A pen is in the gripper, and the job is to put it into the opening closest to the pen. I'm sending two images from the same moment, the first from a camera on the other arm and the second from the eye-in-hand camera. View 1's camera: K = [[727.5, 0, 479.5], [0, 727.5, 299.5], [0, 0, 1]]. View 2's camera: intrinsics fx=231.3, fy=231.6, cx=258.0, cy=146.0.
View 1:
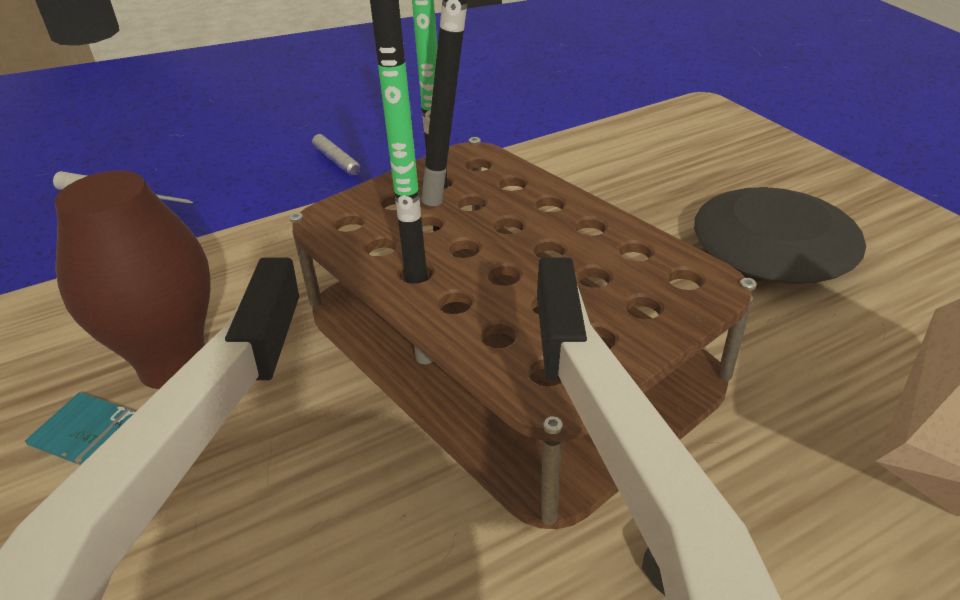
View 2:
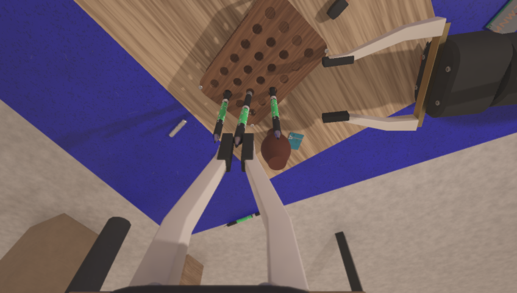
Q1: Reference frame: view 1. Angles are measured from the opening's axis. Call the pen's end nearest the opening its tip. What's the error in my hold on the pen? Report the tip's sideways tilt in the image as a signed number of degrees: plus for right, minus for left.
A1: -10°
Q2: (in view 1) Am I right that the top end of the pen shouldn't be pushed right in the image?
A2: Yes
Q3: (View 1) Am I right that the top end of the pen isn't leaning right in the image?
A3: No
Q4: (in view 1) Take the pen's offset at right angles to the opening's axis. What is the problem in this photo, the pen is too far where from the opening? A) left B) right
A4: B
